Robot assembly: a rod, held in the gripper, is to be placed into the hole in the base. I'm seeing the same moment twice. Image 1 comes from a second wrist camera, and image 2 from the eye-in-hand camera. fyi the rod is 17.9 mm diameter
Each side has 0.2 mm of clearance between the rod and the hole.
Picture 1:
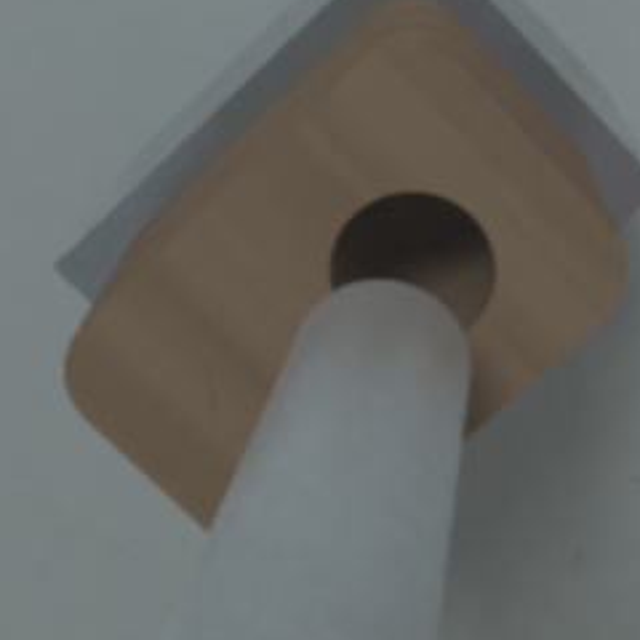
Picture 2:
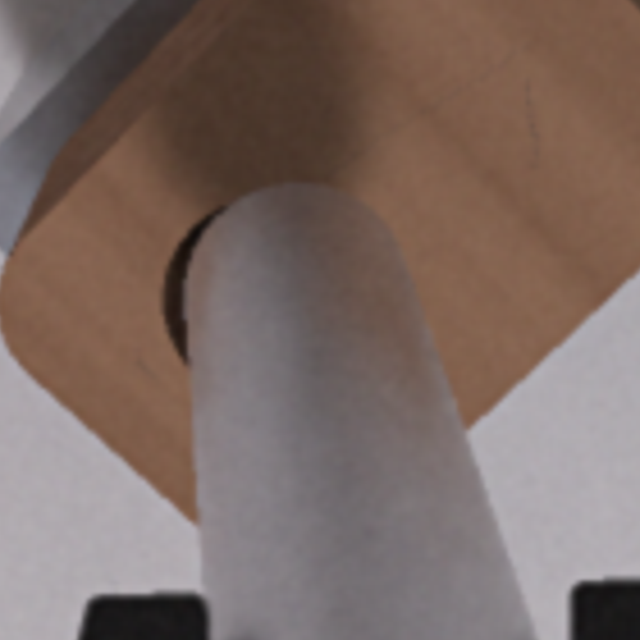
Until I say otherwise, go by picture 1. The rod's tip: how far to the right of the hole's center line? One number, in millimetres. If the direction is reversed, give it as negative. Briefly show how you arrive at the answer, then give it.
Tip at [383, 358], hole at [412, 272]
Gap along the axis ≈ 13.6 mm
Pushed straight in, it lands at [386, 314]
Its miss has a component of 24.6 px left
Scale that way ≈ 9.12 px/mm
Offset = 24.6 / 9.12 = 2.7 mm
So: -2.7
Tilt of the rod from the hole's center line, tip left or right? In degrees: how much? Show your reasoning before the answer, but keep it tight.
Tip at [383, 358]
50 mm back along its center line: [313, 607]
If it were straight, that would be at [367, 613]
The difference has a component of 54.3 px left
At about 14.07 px/mm, that's 54.3 / 14.07 = 3.9 mm
Its tail end leans asin(3.9 / 50) = 4° that way, so its tip points right
So: 4° right
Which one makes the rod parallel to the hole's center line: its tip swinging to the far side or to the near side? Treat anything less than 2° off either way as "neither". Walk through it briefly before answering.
Tip at [383, 358]
50 mm back along its center line: [313, 607]
If it were straight, that would be at [367, 613]
The difference has a component of 2.2 px to the near side
At about 12.47 px/mm, that's 2.2 / 12.47 = 0.2 mm
Its tail end leans asin(0.2 / 50) = 0° that way
So: neither
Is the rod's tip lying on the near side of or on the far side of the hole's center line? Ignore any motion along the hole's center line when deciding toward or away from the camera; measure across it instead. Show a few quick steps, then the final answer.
Picture 1: tip at [383, 358], hole at [412, 272]
Picture 2: tip at [296, 289], hole at [268, 302]
Let g be the gap along the axis, d the offset away from picture 1's camera, and s the offset to the right in picture 1
s ≈ -2.7 mm
In picture 1 it looks 8.9 mm out along the axis: 0.31 g + 0.95 d + 0.02 s = 8.9
In picture 2 it looks -1.3 mm out along the axis: 0.28 g - 0.95 d + 0.11 s = -1.3
Solving: g = 13.5 mm, d = 5.0 mm
So: far side
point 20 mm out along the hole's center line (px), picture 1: [411, 335]
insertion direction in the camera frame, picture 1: [0.01, -0.30, 0.96]
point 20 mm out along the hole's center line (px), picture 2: [260, 373]
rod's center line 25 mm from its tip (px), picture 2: [316, 387]
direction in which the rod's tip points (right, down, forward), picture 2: [-0.06, -0.42, 0.91]
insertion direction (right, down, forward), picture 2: [0.01, -0.42, 0.91]
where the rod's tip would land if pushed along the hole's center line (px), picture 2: [300, 244]
